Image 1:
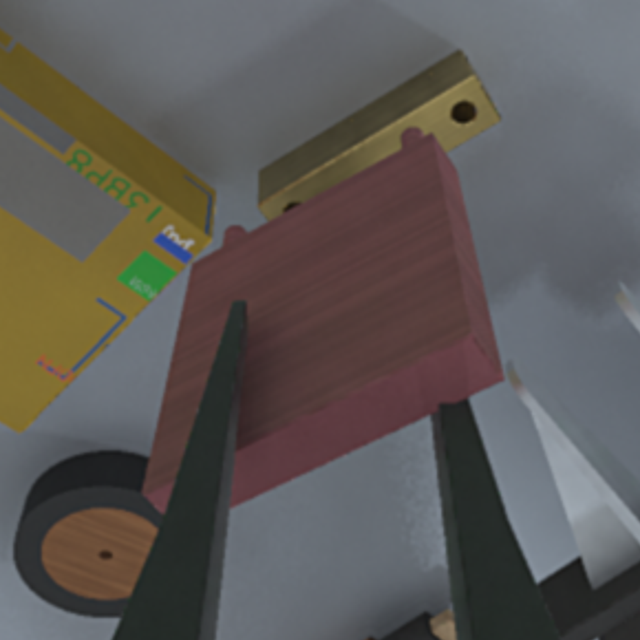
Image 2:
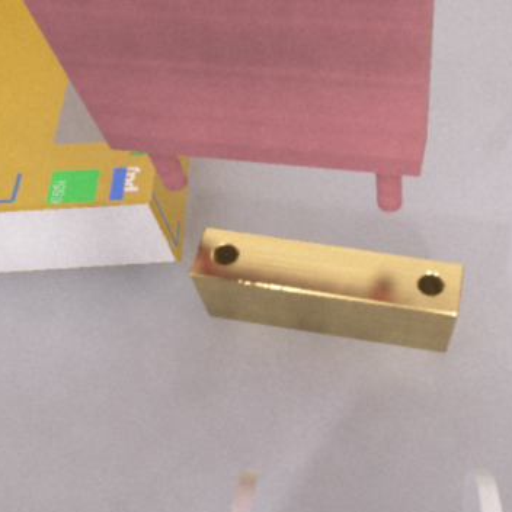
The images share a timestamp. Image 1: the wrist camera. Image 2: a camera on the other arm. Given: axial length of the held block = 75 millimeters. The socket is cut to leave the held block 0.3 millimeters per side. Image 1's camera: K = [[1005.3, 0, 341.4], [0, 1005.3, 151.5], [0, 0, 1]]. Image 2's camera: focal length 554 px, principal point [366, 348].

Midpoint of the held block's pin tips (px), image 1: [321, 185]
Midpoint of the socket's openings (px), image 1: [378, 164]
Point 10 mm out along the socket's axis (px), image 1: [382, 184]
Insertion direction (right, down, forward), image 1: [-0.07, -0.43, 0.90]
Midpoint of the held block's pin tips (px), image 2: [280, 194]
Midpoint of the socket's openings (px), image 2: [326, 268]
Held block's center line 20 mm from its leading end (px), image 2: [258, 110]
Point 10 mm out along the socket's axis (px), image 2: [324, 239]
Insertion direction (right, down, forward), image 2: [-0.01, 0.46, 0.89]
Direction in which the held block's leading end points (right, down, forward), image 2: [0.05, 0.47, 0.88]
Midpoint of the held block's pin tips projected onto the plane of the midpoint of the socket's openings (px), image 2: [287, 232]
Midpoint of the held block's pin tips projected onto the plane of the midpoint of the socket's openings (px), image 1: [319, 161]

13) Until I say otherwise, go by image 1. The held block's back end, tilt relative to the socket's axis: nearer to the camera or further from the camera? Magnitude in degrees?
1° further

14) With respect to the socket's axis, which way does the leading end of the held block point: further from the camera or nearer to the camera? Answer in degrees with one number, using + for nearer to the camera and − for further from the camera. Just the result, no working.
1

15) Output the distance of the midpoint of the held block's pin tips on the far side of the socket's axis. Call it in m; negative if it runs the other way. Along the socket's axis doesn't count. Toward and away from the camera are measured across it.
-0.0032

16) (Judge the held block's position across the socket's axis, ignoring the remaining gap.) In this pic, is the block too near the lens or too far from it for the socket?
Too near

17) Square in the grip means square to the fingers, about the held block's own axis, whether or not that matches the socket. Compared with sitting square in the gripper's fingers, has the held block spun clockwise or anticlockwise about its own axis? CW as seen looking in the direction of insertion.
Anticlockwise

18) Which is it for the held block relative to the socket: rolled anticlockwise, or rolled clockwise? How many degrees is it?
0°

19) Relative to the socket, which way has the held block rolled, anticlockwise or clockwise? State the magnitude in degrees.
0°

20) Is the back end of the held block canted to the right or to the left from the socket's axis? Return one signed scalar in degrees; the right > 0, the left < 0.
-4

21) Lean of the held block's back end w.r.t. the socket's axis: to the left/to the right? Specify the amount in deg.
4° left

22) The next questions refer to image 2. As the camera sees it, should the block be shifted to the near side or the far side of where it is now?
the near side
